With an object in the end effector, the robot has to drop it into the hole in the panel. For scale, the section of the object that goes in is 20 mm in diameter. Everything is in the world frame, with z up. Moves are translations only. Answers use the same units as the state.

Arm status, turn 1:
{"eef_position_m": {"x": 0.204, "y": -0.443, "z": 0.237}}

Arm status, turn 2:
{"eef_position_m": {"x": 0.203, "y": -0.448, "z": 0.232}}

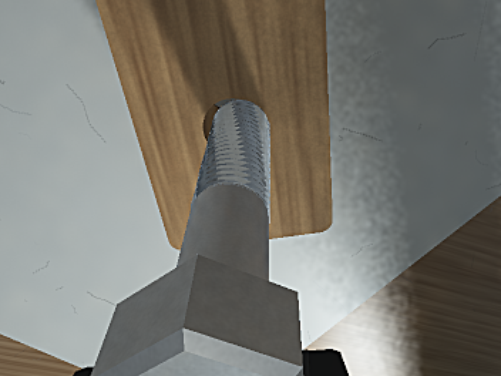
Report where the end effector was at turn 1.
{"x": 0.204, "y": -0.443, "z": 0.237}
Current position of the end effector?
{"x": 0.203, "y": -0.448, "z": 0.232}
